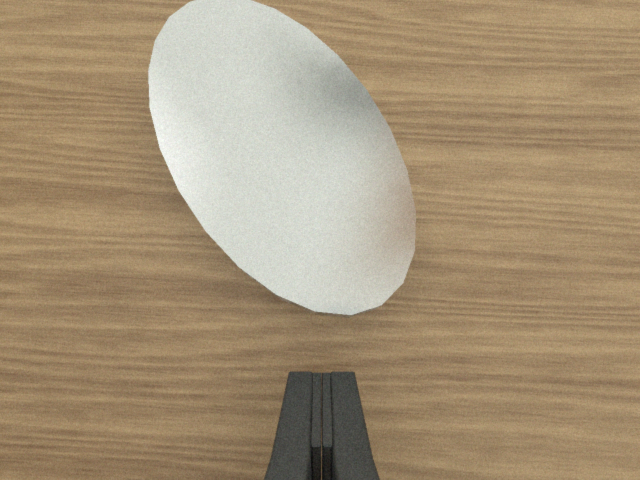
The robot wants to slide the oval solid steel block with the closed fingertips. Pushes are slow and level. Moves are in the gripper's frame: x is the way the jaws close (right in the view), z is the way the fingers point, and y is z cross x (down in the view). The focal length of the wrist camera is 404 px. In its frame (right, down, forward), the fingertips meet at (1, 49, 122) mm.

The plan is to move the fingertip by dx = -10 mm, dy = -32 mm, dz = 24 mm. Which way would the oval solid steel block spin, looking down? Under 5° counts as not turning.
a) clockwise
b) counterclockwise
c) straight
c
